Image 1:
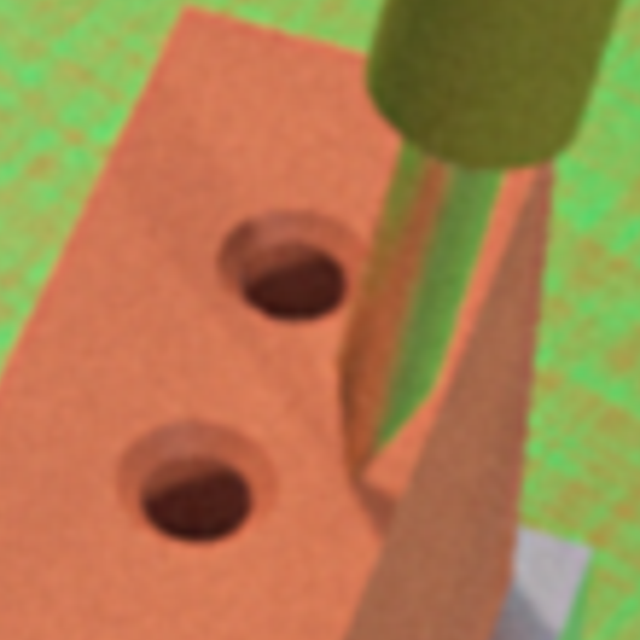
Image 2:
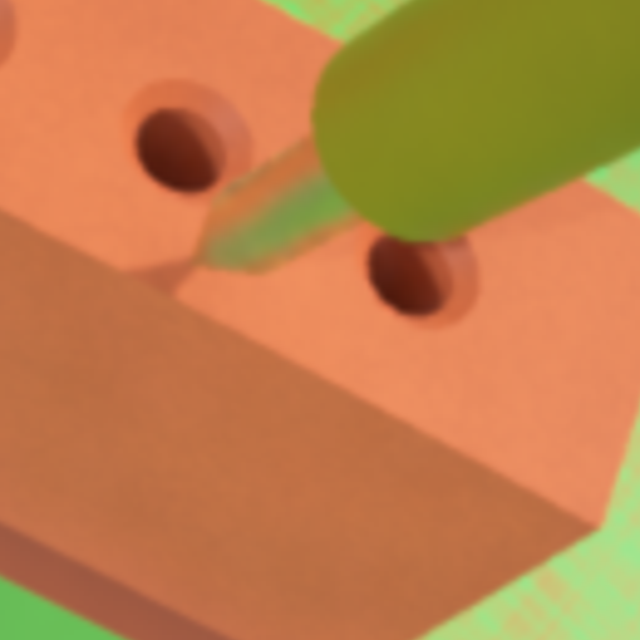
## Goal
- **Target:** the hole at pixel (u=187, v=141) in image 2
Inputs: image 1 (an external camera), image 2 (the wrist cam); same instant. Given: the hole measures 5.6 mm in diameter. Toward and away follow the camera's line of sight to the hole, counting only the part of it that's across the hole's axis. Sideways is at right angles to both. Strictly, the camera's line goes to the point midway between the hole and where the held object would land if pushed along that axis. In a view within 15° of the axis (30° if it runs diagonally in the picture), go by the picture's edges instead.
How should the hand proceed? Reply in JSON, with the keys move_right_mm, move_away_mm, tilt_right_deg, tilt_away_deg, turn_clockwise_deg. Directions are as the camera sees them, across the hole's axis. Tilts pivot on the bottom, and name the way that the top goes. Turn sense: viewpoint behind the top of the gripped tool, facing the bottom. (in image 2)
{"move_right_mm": -4.6, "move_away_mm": 6.1, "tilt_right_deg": -8, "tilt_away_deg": 7, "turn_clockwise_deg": 0}

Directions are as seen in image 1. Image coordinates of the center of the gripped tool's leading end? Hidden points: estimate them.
[353, 474]

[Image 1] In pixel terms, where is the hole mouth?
[196, 483]

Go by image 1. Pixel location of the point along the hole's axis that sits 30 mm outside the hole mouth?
[214, 56]

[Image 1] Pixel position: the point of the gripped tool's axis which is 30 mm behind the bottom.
[491, 32]

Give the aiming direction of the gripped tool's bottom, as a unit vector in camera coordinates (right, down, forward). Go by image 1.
[-0.17, 0.78, 0.61]

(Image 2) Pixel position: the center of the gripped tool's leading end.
[195, 261]

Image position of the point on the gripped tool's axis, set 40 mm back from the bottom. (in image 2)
[566, 45]

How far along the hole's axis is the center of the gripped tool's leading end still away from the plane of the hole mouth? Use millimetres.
0.2 mm

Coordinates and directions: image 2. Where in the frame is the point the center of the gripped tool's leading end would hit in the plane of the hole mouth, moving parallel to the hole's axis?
[194, 263]

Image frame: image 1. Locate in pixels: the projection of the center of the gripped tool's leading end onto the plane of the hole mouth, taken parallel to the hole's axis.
[352, 477]
